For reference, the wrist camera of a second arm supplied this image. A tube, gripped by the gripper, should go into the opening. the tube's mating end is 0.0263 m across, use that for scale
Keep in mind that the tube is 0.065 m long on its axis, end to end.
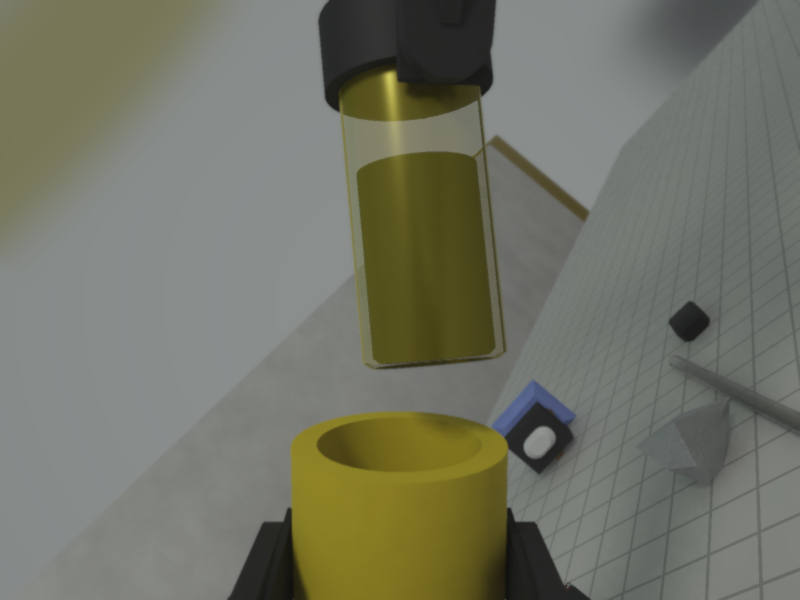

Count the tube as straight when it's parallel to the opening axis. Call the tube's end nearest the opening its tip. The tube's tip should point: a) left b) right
a

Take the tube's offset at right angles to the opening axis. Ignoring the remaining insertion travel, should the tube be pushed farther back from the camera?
No.

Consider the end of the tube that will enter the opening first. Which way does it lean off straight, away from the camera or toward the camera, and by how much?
Toward the camera, 9.9°

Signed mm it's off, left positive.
-6 mm

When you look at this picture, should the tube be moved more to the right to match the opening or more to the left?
left
